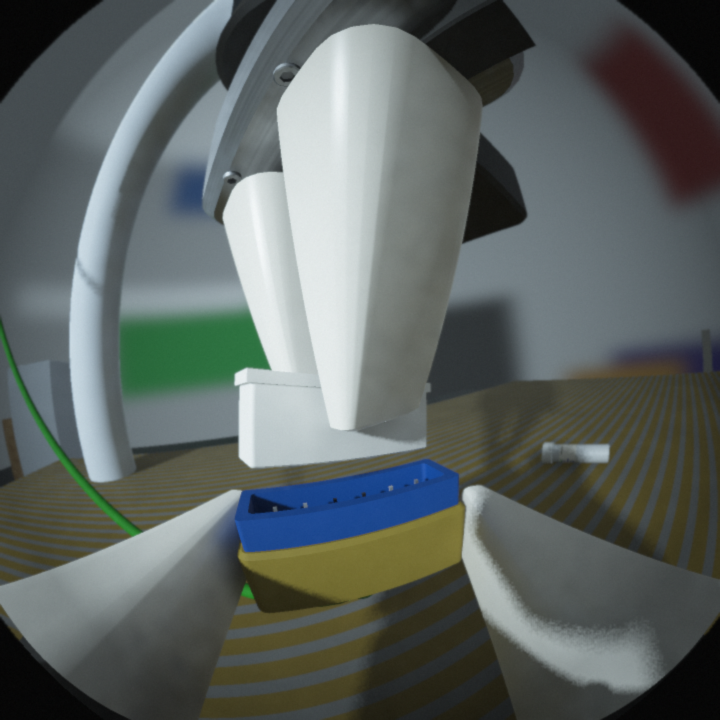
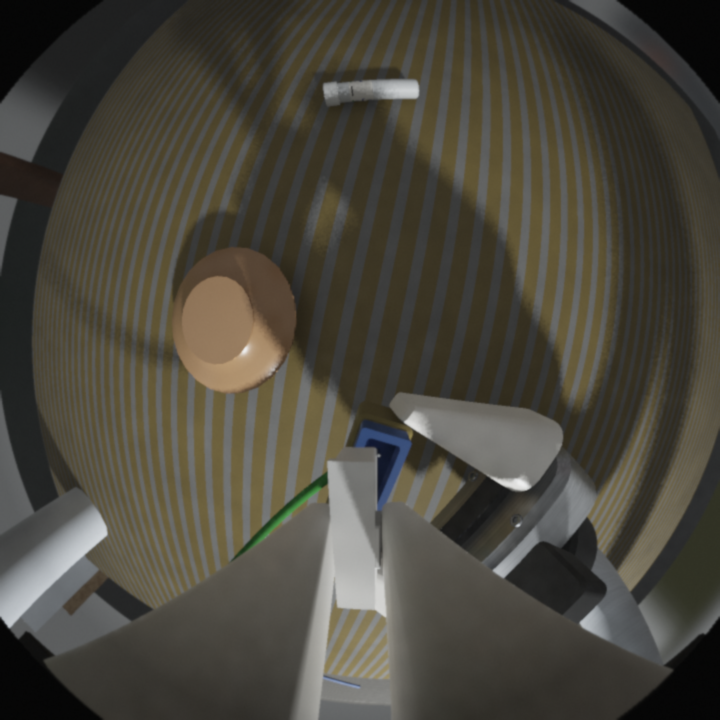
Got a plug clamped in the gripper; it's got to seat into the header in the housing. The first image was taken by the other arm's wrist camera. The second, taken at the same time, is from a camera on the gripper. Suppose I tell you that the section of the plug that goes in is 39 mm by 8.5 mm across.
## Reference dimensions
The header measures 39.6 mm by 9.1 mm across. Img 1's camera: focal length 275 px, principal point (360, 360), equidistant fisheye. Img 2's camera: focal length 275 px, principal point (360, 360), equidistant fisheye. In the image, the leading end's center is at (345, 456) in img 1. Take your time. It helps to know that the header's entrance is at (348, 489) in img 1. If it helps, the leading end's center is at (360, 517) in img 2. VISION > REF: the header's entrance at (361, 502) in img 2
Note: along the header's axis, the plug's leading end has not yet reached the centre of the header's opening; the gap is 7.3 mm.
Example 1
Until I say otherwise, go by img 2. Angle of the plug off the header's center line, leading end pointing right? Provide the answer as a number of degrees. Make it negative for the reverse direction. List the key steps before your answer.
Leading end at (360, 517)
10 mm back along its center line: (356, 537)
If it were straight, that would be at (359, 542)
The difference has a component of 3.5 px left
At about 4.43 px/mm, that's 3.5 / 4.43 = 0.8 mm
Its tail end leans asin(0.8 / 10) = 5° that way, so its leading end points right
Answer: 5

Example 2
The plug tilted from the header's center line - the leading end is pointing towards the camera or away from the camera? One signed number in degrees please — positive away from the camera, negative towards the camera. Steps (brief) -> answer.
If it were straight, the plug would be seen about 38° from end-on
It's seen about 29° from end-on
Its tail end leans 38 - 29 = 9° towards the camera, so its leading end points away from the camera
Answer: 9

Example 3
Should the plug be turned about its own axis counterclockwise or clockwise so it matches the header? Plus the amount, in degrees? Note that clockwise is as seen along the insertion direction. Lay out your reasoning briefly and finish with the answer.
Across its leading end, its midline runs from (344, 516) to (377, 517)
Matched to the header, that would run from (345, 511) to (376, 522)
So it's rolled about 20° counterclockwise
Answer: Clockwise, 20°

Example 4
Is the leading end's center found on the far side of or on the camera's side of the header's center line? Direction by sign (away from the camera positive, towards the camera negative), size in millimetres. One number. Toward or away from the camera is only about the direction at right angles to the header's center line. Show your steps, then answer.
Img 2: leading end at (360, 517), header at (361, 502)
Img 1: leading end at (345, 456), header at (348, 489)
Let g be the gap along the axis, d the offset away from img 2's camera, and s the offset to the right in img 2
s ≈ 0.1 mm
In img 2 it looks 4.1 mm out along the axis: 0.57 g + 0.82 d = 4.1
In img 1 it looks 6.5 mm out along the axis: 0.9 g - 0.2 d - 0.38 s = 6.5
Solving: g = 7.3 mm, d = 0.0 mm
Answer: 0.0

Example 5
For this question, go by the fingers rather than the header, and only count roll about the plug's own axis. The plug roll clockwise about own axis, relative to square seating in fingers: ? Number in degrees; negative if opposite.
1
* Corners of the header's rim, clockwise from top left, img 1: (250, 493), (424, 462), (446, 474), (247, 514)
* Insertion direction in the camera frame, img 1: [0.09, 1.00, -0.02]
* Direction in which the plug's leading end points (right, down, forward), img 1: [0.00, 0.98, -0.17]
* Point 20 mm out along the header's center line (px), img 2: (358, 550)
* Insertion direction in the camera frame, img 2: [0.03, -0.09, 1.00]
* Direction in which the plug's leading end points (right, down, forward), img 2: [0.11, 0.07, 0.99]
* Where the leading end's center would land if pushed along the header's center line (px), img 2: (361, 501)
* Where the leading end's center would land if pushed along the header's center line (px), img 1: (349, 489)
